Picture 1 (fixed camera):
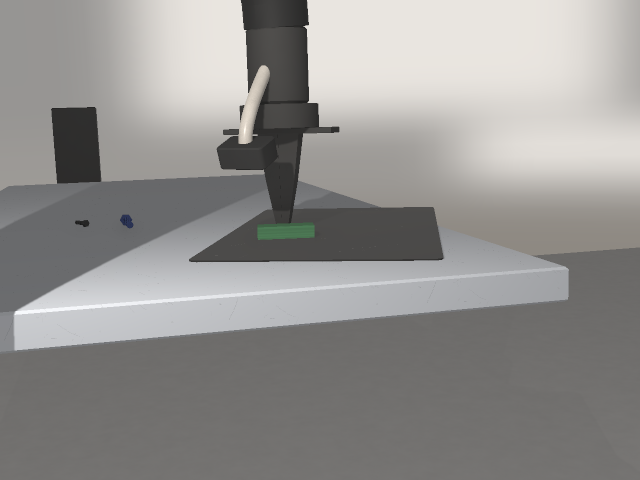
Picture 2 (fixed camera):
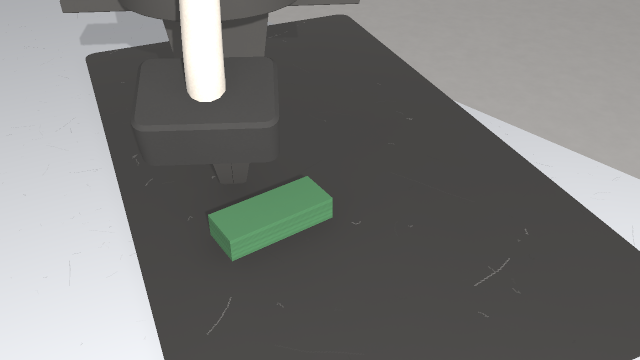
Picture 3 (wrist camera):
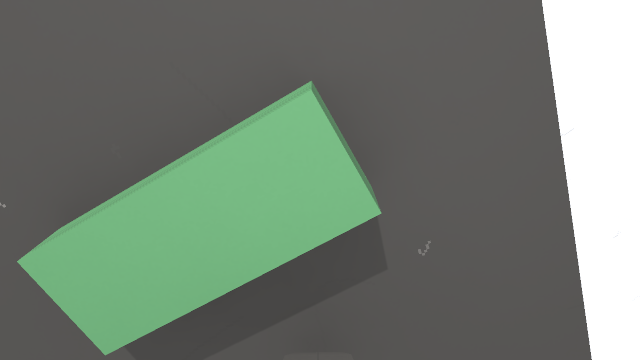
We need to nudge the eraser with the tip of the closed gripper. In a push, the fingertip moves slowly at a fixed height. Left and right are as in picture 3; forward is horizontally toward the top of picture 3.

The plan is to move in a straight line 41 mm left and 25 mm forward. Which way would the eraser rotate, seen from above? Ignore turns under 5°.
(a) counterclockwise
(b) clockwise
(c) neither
b
